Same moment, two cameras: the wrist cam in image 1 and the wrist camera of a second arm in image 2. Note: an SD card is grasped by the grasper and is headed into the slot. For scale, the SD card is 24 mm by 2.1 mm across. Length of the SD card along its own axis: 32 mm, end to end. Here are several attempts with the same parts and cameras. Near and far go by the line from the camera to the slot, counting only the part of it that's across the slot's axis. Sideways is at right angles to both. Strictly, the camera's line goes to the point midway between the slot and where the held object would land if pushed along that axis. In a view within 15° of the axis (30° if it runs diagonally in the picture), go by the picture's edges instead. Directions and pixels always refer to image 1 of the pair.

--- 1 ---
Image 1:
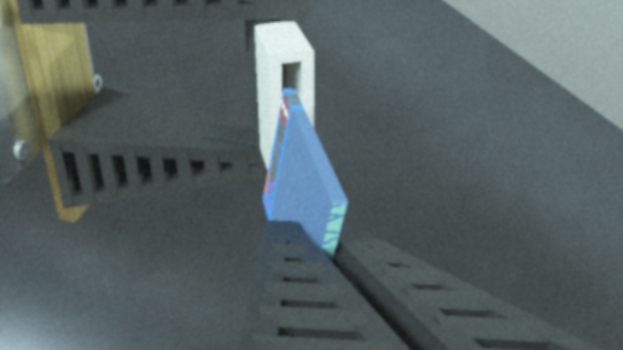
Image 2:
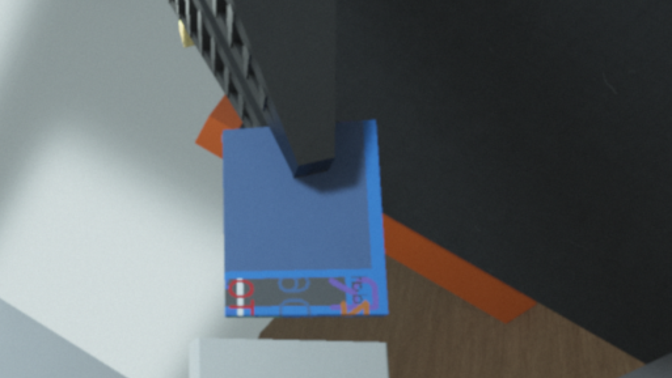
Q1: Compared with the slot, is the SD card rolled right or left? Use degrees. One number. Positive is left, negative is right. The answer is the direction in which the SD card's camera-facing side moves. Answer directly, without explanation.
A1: -10
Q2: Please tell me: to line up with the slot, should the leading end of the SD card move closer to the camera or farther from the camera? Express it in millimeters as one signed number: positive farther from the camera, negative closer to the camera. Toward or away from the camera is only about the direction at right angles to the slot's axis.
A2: -1
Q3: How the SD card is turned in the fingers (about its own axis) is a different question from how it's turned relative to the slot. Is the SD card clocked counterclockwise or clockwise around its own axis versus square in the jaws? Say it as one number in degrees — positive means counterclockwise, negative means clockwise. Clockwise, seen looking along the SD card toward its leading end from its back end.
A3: 0
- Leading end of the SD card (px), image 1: (278, 146)
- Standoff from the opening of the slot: 4 mm

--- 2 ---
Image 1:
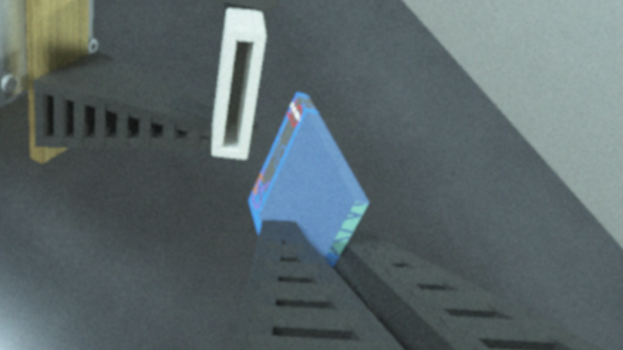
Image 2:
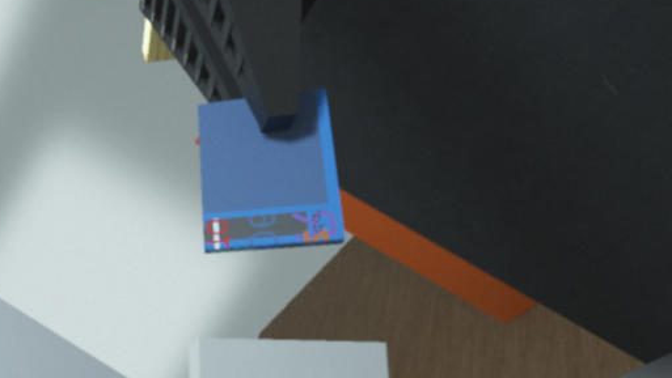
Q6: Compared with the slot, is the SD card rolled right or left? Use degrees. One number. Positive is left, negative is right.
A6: -13
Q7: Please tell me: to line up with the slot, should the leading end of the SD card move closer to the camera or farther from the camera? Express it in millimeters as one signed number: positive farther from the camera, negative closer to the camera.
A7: -2
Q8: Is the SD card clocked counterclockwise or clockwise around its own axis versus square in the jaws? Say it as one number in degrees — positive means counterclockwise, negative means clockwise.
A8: -13
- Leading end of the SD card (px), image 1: (276, 149)
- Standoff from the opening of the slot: 18 mm

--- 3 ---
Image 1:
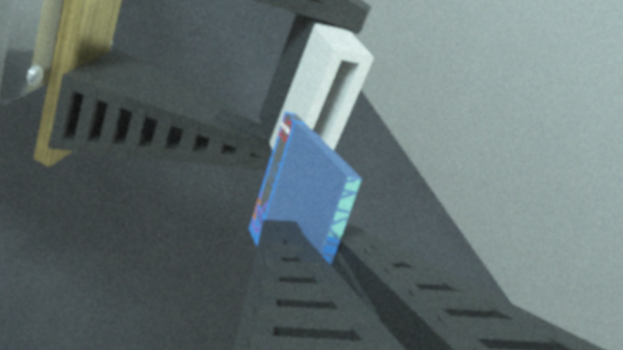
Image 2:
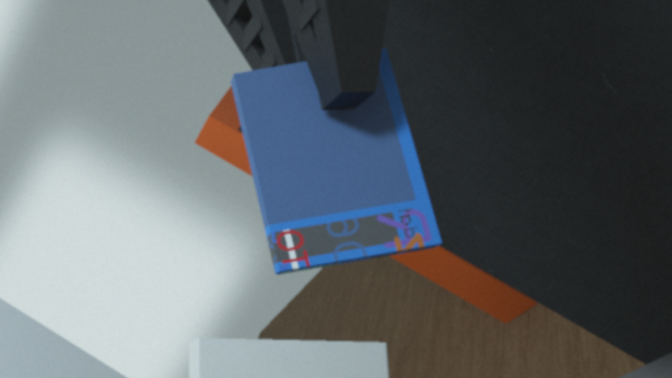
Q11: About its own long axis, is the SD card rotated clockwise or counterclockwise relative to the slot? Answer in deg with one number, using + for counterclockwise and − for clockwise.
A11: 0
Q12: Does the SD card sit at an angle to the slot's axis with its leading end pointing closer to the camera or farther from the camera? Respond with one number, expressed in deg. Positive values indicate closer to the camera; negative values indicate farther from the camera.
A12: -9
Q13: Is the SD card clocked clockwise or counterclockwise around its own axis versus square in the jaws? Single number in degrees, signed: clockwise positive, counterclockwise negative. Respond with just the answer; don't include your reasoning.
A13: 10
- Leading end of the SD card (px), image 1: (271, 172)
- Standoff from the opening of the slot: 11 mm

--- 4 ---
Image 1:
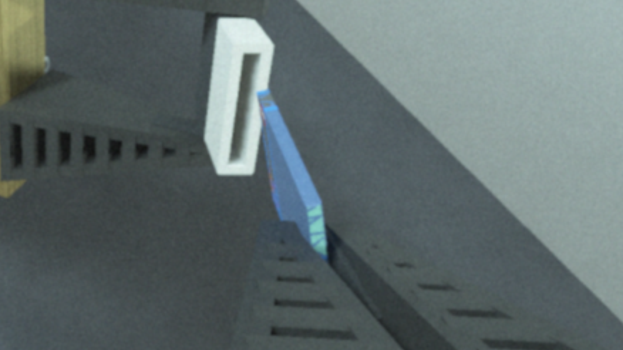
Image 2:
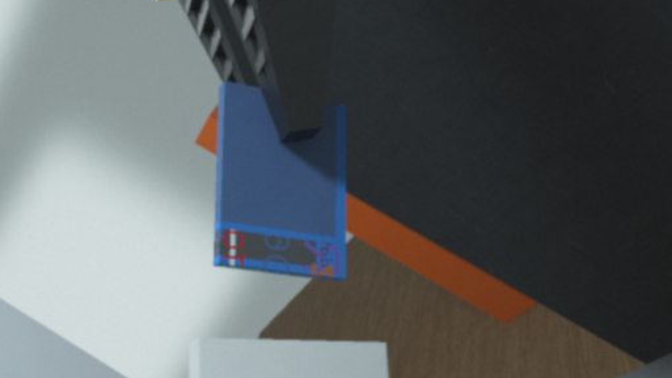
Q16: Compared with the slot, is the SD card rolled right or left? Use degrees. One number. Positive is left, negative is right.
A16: 16
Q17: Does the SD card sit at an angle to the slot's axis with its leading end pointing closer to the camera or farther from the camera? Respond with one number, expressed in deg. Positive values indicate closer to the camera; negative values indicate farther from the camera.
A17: 0
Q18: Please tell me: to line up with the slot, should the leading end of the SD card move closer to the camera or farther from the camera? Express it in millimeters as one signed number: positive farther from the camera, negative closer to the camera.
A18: -1
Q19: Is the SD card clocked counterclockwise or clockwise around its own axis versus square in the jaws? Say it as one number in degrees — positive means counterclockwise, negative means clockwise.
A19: 16
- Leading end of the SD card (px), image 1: (270, 145)
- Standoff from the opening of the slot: 12 mm

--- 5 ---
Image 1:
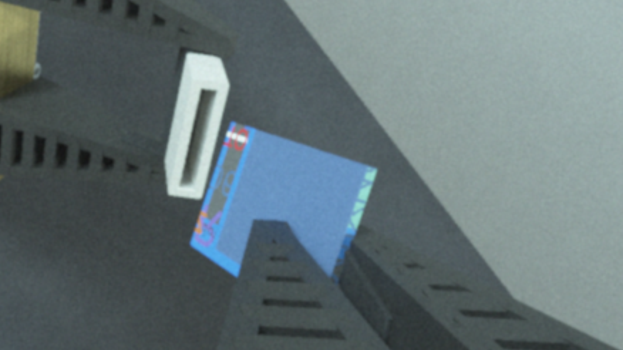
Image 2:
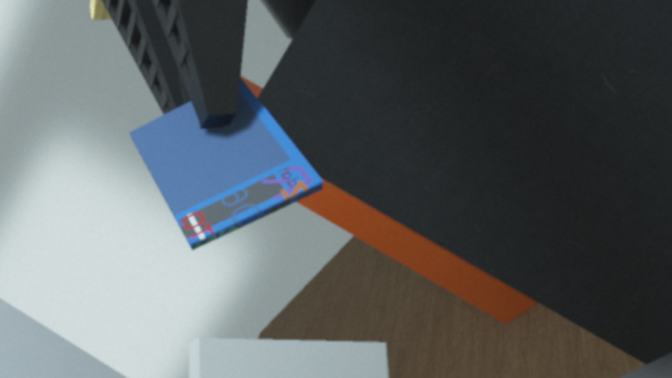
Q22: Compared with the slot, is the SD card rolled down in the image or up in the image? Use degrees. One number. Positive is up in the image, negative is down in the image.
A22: 16
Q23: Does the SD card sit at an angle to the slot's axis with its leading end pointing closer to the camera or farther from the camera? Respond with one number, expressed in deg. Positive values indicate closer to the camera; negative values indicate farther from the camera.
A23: -10
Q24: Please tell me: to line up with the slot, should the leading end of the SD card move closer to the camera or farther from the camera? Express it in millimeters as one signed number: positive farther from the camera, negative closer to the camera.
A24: 3
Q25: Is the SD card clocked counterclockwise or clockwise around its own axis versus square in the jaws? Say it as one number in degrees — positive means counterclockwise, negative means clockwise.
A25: -18
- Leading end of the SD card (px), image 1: (214, 184)
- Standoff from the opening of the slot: 22 mm

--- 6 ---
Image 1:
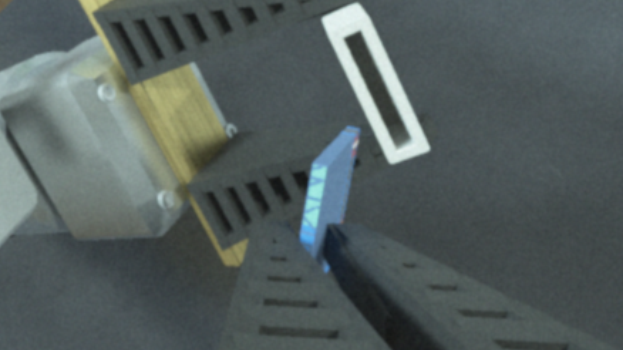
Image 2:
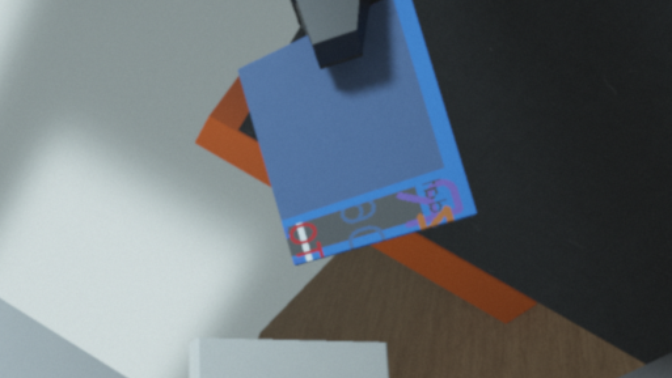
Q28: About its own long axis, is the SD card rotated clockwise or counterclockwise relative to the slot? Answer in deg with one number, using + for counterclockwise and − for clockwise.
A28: -32
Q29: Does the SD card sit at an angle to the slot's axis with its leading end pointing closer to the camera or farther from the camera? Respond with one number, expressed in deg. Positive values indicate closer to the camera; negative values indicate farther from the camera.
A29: -16
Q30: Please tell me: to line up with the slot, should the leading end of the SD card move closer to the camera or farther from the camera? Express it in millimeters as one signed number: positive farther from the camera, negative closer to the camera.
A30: -11
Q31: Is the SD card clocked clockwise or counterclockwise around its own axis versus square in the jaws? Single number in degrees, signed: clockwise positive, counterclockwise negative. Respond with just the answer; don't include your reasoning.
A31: 4
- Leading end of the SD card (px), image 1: (342, 190)
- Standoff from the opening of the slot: 13 mm
